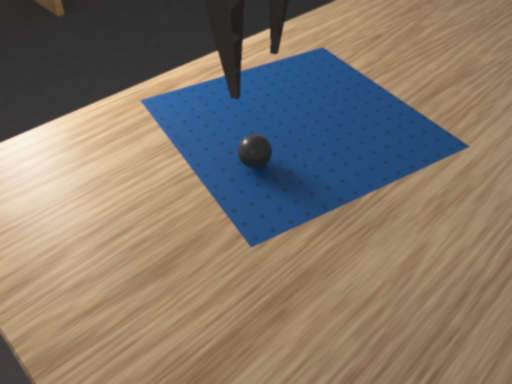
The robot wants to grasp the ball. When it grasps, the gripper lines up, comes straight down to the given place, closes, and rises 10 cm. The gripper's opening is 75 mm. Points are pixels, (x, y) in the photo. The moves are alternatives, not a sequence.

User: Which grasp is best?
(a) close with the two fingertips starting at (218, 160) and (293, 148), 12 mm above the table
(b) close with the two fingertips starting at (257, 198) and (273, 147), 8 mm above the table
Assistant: (a)
